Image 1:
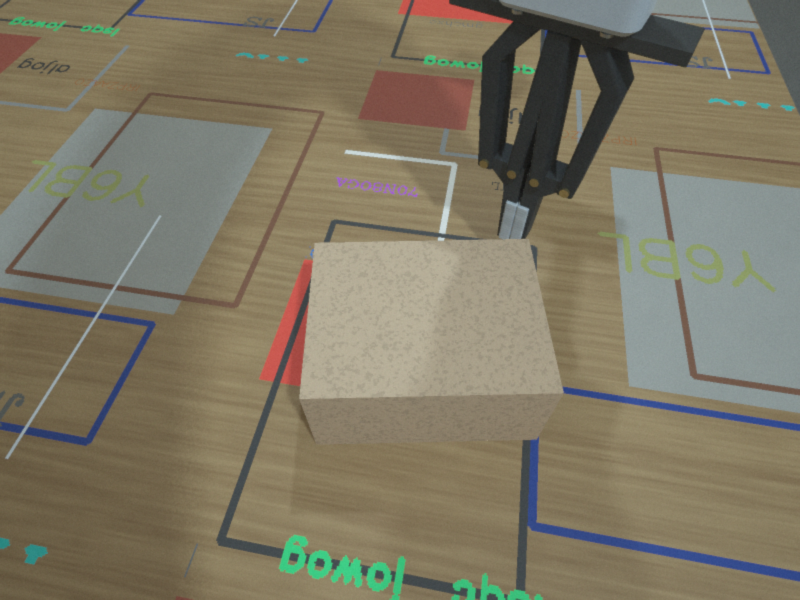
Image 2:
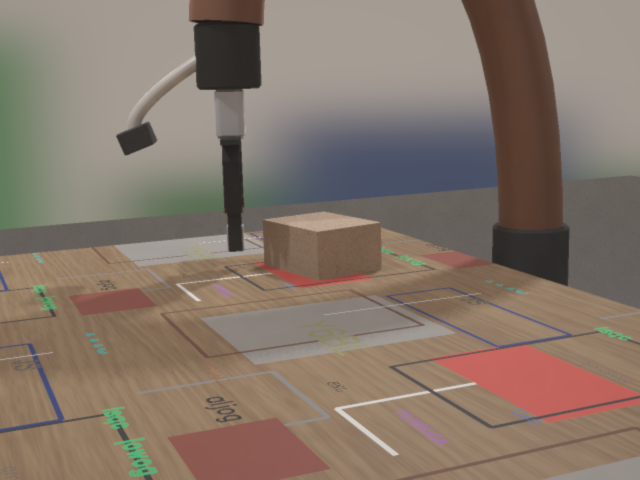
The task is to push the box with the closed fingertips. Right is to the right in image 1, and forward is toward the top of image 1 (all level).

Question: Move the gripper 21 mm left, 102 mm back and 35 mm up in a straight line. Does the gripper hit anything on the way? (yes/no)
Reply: yes
